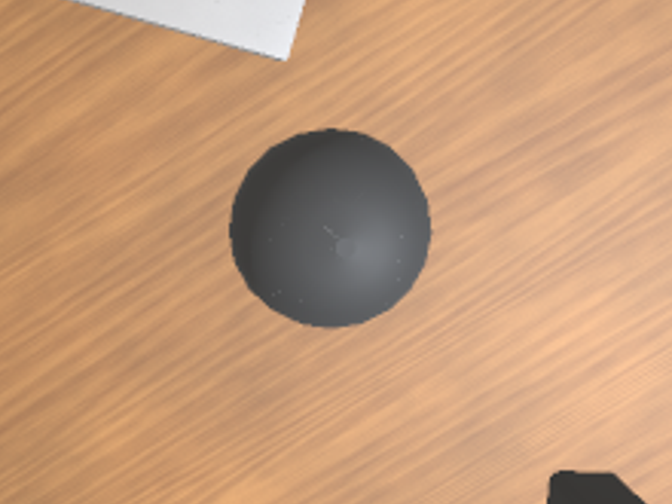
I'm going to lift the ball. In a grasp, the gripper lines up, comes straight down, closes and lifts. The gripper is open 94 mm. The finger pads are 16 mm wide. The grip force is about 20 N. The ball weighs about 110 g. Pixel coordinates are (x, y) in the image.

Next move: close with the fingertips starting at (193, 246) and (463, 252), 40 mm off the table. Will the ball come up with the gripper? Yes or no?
Yes
